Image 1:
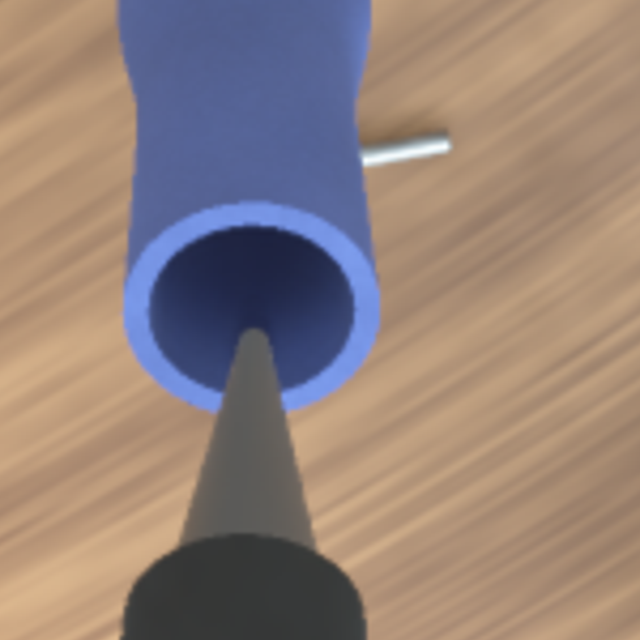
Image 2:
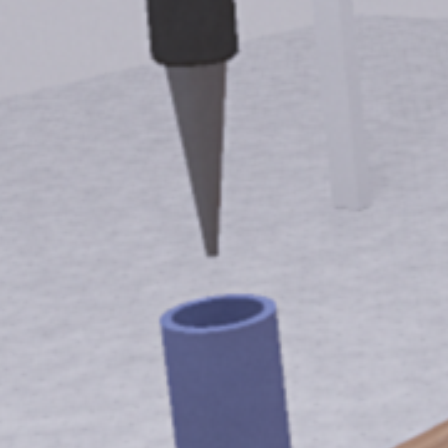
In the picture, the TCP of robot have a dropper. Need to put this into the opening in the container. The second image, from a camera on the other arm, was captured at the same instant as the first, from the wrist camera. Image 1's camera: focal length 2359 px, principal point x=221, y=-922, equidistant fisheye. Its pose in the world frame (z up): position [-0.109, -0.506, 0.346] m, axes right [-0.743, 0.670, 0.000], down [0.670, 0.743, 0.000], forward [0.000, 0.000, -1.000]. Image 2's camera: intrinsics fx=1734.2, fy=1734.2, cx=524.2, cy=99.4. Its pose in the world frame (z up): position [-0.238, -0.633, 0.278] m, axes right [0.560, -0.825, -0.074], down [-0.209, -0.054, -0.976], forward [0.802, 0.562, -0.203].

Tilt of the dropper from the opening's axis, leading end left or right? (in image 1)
right

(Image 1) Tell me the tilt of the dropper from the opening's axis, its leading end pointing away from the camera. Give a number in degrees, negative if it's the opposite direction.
-1

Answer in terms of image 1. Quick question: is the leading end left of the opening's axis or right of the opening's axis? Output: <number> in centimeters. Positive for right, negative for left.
0.0

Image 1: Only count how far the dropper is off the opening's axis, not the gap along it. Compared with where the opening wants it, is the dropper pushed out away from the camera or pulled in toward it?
Pulled in

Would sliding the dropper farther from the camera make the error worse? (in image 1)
No

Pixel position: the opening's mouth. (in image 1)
x=251, y=312

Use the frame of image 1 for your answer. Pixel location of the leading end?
x=254, y=340

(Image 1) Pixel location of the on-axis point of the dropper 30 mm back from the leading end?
x=245, y=605

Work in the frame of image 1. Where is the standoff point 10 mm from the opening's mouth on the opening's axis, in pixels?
x=253, y=382

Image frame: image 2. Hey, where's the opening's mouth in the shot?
x=218, y=312

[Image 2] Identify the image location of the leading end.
x=212, y=256

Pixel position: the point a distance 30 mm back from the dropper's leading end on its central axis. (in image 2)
x=196, y=66

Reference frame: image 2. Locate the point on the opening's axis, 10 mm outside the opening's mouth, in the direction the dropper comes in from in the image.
x=211, y=252

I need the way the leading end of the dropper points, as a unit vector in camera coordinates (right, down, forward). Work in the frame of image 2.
[0.05, 0.98, 0.18]

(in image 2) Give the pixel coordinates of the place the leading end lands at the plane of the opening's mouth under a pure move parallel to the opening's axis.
x=219, y=319

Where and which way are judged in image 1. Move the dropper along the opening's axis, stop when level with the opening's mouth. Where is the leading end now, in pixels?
x=252, y=270
